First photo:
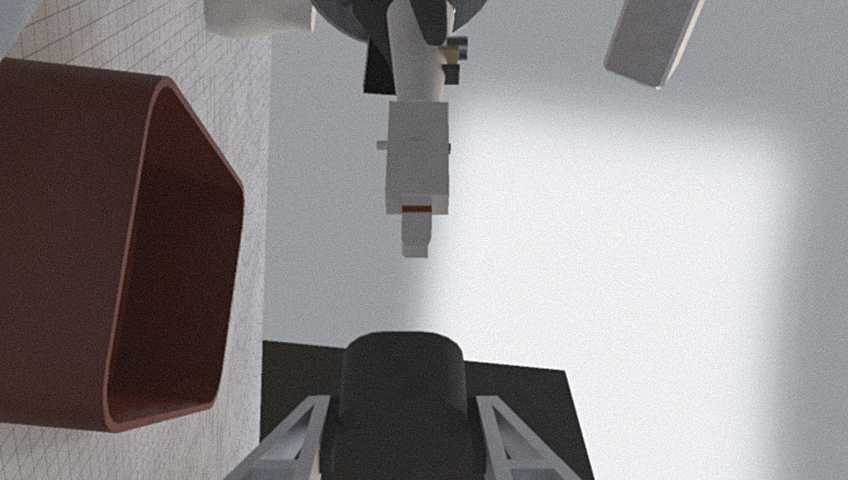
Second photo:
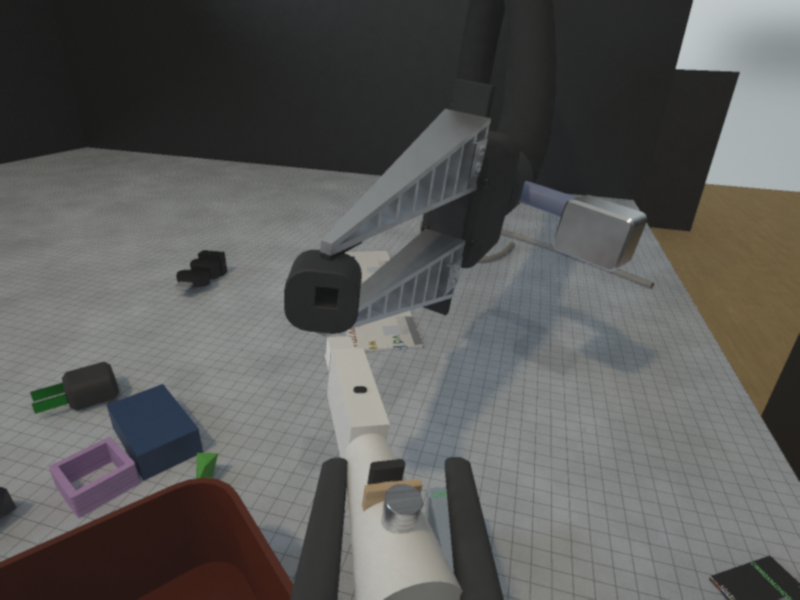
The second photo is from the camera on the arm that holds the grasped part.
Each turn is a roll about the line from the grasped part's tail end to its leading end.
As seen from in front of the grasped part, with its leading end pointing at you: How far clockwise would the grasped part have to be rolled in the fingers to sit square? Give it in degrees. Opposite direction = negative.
+8
